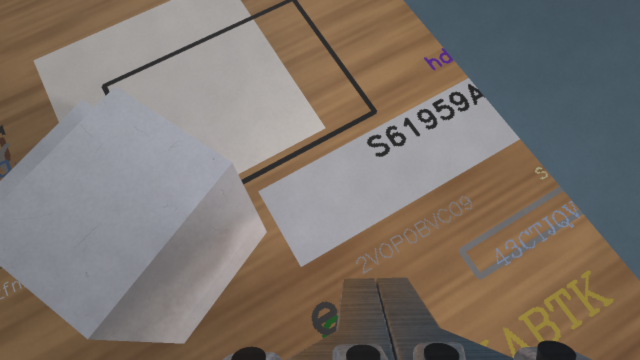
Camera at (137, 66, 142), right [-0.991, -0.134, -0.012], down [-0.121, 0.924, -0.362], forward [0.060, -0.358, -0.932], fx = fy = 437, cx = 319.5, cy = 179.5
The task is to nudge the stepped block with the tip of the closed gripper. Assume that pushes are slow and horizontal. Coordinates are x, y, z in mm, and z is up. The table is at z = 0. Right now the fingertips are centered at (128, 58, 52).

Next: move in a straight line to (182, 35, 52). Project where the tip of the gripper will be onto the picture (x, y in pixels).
(143, 171)

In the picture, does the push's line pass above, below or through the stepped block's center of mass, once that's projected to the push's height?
Above it

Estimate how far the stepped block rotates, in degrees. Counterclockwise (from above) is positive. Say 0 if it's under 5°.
20
